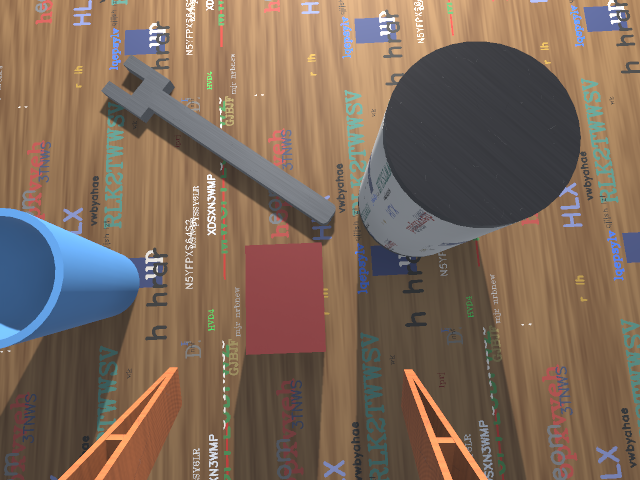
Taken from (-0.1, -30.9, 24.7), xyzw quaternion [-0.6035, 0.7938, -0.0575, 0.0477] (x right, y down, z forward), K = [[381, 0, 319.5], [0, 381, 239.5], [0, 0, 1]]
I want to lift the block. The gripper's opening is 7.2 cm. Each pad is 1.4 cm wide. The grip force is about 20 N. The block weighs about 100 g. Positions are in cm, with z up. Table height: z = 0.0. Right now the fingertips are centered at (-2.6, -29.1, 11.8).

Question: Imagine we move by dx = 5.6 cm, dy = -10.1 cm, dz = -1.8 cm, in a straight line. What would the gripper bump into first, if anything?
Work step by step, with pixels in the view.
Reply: Path of the gripper's tip: (291, 387) to (503, 165)
Height above the table: 11.8 cm to 10.0 cm
After 8.2 cm, a finger hits the can at (547, 205).
Answer: The can
